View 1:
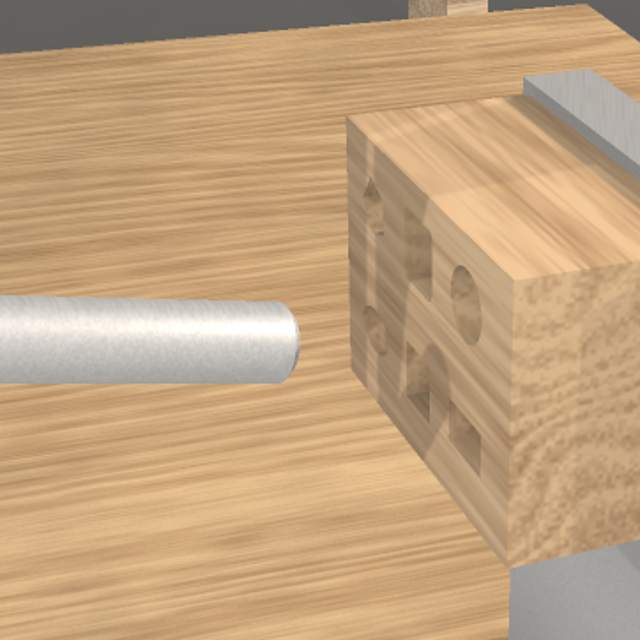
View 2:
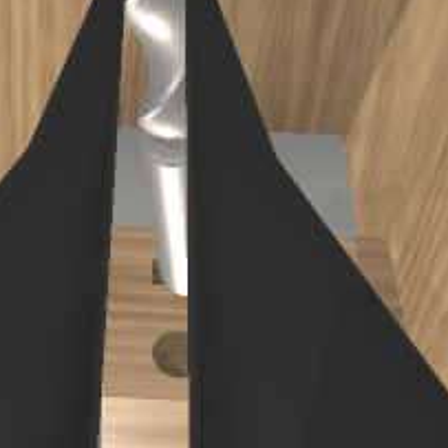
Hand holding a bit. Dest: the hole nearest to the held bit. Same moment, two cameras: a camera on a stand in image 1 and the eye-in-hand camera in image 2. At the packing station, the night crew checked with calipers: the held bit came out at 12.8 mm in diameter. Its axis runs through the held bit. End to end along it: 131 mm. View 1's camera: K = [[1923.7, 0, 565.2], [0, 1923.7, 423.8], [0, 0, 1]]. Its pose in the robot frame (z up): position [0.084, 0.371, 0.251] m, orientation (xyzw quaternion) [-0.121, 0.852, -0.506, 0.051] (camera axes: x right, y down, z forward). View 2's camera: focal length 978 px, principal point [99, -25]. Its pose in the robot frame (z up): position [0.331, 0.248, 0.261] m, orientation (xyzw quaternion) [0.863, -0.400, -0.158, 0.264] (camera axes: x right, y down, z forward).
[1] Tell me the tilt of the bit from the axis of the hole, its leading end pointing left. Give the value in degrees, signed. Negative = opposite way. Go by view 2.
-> -4
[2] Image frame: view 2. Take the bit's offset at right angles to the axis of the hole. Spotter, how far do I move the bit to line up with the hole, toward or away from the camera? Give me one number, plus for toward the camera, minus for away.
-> +2 mm
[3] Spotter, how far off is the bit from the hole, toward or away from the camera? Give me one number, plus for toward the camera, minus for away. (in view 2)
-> -2 mm
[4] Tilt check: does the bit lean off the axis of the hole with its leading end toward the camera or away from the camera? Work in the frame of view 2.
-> Away
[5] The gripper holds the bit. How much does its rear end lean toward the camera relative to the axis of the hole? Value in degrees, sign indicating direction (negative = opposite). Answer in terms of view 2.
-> 13
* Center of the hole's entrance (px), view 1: [466, 305]
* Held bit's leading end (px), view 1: [285, 342]
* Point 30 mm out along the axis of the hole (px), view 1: [288, 334]
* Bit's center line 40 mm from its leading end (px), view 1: [34, 340]
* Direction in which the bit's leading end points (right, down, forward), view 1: [0.83, -0.01, 0.55]
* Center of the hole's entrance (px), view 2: [178, 353]
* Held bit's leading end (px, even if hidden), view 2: [187, 271]
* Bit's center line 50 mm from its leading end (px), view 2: [175, 159]
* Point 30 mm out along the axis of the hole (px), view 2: [183, 277]
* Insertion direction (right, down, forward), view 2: [0.01, 0.81, 0.58]
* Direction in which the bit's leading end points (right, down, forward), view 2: [0.12, 0.66, 0.74]
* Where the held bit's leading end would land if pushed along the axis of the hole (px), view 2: [182, 347]
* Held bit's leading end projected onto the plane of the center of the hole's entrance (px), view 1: [463, 313]
